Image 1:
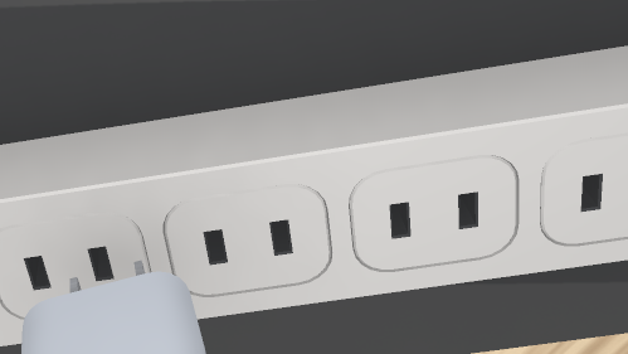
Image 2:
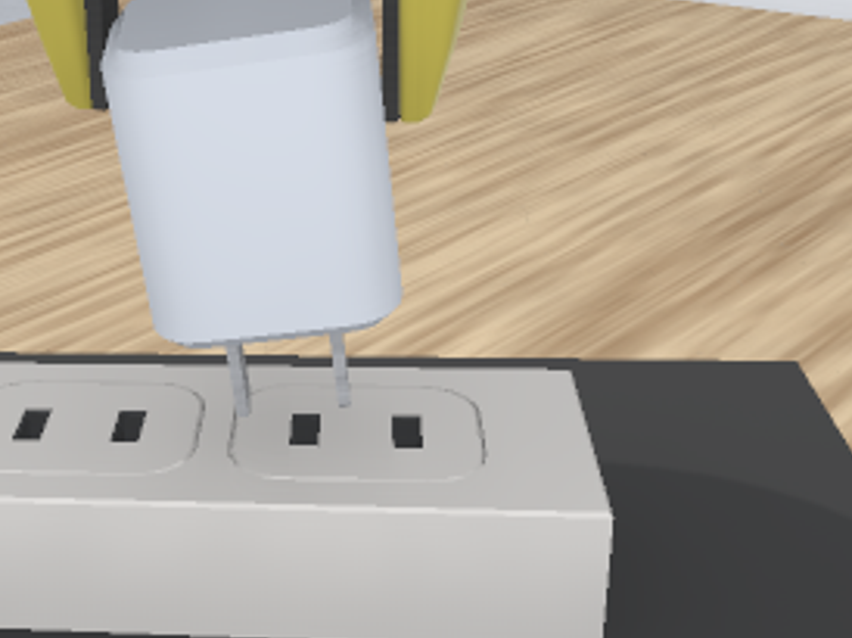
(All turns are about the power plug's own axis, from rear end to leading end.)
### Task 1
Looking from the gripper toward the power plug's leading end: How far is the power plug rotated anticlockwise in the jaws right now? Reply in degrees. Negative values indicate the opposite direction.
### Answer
+14

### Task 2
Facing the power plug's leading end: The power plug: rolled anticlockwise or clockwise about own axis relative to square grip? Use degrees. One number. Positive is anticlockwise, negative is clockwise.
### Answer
-14

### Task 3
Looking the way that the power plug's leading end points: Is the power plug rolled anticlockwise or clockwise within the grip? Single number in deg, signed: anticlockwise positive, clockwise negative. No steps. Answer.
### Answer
+14
